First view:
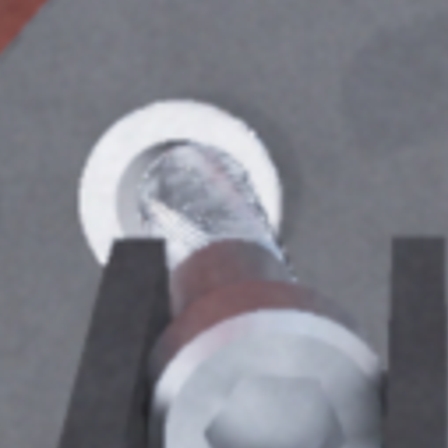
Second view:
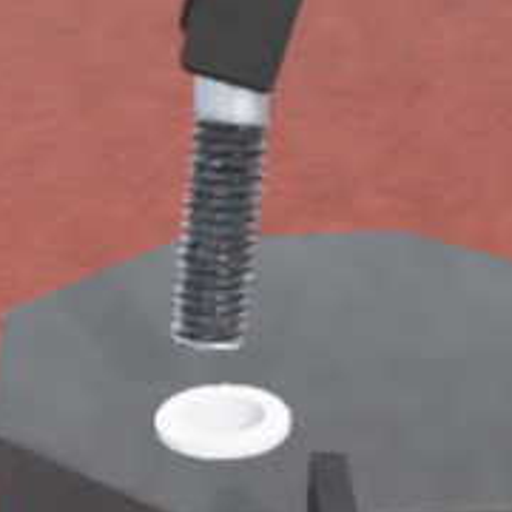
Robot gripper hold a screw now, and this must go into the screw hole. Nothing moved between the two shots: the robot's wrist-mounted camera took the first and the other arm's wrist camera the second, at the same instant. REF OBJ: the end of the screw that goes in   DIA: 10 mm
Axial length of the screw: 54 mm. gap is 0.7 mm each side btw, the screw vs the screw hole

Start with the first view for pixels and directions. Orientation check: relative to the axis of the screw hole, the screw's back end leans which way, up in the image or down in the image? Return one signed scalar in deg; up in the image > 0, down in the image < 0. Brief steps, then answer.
Leading end at (196, 199)
50 mm back along its center line: (267, 411)
If it were straight, that would be at (105, 311)
The difference has a component of 103.8 px down in the image
At about 15.85 px/mm, that's 103.8 / 15.85 = 6.5 mm
Its back end leans asin(6.5 / 50) = 7° that way, so its leading end points up in the image
Answer: -7

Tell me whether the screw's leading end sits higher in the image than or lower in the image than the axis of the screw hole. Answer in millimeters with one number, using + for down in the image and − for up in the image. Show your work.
Leading end at (196, 199), screw hole at (179, 204)
Gap along the axis ≈ 9.2 mm
Pushed straight in, it lands at (208, 184)
Its miss has a component of 19.6 px up in the image
Scale that way ≈ 11.6 px/mm
Offset = 19.6 / 11.6 = 1.7 mm
Answer: -1.7

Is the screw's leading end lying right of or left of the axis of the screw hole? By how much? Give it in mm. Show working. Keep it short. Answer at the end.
Leading end at (196, 199), screw hole at (179, 204)
Gap along the axis ≈ 9.2 mm
Pushed straight in, it lands at (208, 184)
Its miss has a component of 29.2 px right
Scale that way ≈ 11.57 px/mm
Offset = 29.2 / 11.57 = 2.5 mm
Answer: 2.5 mm right

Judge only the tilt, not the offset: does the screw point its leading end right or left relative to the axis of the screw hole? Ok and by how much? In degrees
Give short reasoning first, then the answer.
Leading end at (196, 199)
50 mm back along its center line: (267, 411)
If it were straight, that would be at (105, 311)
The difference has a component of 156.8 px right
At about 16.04 px/mm, that's 156.8 / 16.04 = 9.8 mm
Its back end leans asin(9.8 / 50) = 11° that way, so its leading end points left
Answer: 11° left

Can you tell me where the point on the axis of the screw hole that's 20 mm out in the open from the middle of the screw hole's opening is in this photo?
(149, 240)

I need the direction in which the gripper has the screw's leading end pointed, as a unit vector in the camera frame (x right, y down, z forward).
[-0.18, -0.33, 0.92]

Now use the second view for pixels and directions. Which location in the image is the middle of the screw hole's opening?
(222, 414)

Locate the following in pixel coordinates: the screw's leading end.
(207, 341)

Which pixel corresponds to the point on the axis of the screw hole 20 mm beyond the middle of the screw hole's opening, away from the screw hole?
(219, 268)

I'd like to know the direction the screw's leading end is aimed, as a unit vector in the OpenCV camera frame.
[-0.09, 0.93, 0.35]

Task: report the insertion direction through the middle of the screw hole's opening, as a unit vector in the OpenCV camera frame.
[0.04, 0.85, 0.53]

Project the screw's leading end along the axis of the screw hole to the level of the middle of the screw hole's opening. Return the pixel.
(209, 405)

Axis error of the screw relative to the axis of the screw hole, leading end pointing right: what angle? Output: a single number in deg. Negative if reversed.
-7
